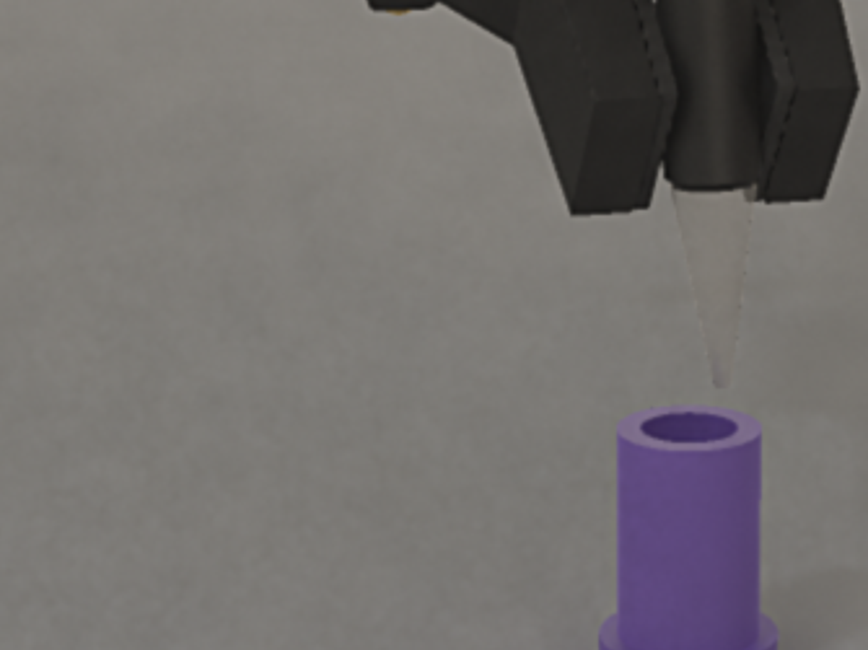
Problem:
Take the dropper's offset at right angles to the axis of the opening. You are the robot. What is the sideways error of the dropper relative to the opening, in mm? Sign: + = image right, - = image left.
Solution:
+3.6 mm
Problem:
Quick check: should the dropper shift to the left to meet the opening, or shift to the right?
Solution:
It should shift to the left.
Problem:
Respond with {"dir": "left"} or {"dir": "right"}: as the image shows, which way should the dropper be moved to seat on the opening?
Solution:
{"dir": "left"}
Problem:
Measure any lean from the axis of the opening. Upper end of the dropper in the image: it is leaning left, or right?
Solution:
left
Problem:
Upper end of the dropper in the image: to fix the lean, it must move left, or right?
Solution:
right
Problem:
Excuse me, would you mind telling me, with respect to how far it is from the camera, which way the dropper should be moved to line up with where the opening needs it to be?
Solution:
Nearer the camera
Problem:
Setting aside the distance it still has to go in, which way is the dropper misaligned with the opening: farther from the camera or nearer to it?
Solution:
Farther
